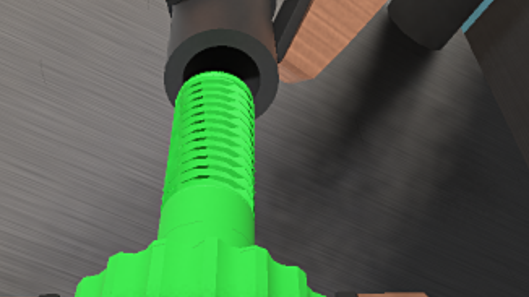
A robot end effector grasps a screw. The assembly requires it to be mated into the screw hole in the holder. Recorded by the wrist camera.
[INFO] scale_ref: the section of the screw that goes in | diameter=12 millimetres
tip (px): (215, 102)
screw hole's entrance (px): (221, 80)
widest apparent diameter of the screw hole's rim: 78 px
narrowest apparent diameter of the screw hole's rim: 68 px
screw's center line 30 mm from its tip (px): (205, 250)
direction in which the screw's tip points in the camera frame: [0.00, -0.42, 0.91]
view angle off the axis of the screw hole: 30 deg
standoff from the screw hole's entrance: 9.3 mm
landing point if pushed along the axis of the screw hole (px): (215, 71)
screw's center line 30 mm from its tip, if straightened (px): (212, 239)

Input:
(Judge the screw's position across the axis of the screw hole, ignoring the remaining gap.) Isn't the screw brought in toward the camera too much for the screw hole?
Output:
Yes

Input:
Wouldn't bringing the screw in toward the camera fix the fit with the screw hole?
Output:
No

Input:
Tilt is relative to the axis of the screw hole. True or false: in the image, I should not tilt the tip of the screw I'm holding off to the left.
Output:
False

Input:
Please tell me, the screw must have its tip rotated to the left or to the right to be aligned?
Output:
To the left.

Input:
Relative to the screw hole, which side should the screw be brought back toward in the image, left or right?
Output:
Right

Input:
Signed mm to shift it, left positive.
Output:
-0.9 mm

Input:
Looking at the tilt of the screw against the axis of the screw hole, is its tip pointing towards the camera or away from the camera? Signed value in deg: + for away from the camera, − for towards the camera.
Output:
-3

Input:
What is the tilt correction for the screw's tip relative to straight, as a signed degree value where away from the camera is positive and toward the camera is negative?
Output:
+3°
